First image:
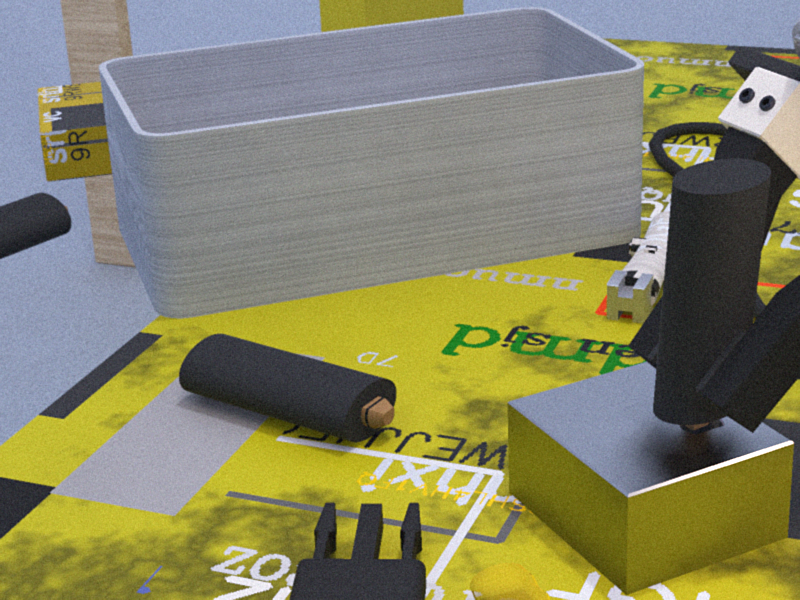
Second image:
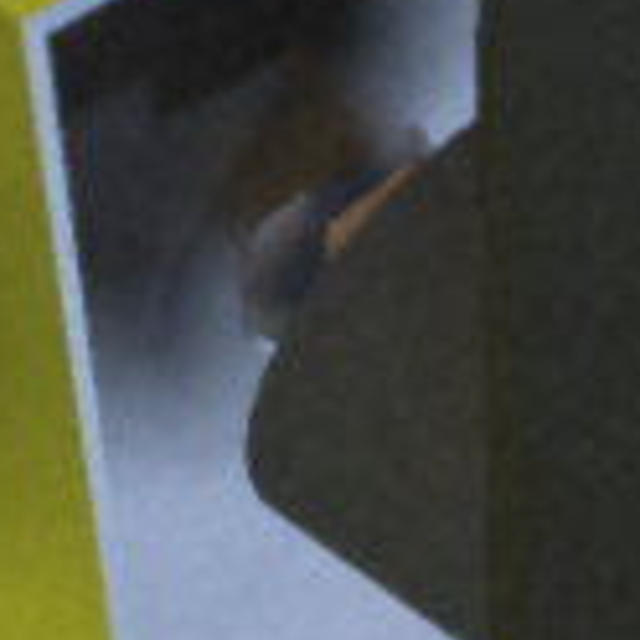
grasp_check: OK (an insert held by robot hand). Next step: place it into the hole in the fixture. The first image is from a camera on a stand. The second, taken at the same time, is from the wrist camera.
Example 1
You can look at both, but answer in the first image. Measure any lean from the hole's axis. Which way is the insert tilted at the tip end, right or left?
Left

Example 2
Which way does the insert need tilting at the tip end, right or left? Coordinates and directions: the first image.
Right

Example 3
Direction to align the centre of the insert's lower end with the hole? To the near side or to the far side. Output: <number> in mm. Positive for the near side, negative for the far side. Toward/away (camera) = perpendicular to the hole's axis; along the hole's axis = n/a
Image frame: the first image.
-1.0

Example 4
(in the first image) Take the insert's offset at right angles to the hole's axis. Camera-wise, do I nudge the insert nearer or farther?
farther

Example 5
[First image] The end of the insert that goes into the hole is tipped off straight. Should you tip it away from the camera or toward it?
toward

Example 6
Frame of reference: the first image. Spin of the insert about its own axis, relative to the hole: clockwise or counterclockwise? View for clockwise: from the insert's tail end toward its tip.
counterclockwise

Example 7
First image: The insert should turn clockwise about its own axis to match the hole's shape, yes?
yes

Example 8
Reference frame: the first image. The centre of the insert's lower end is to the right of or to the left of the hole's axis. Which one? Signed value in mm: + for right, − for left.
-1.2

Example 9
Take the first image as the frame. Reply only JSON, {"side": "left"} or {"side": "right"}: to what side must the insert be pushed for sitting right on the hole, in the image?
{"side": "right"}
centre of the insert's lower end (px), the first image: x=696, y=424
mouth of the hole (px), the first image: x=701, y=423
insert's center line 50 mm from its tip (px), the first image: x=715, y=242
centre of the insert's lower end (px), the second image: x=372, y=222
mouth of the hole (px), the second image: x=340, y=238
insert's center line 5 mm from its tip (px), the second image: x=459, y=273
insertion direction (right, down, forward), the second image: [-0.71, -0.50, 0.50]
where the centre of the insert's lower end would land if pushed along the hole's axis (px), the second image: x=367, y=218
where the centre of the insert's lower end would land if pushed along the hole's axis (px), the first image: x=696, y=425

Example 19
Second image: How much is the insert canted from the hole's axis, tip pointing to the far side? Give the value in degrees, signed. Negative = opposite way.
4.1

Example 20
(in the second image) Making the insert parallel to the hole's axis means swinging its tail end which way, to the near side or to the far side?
far side
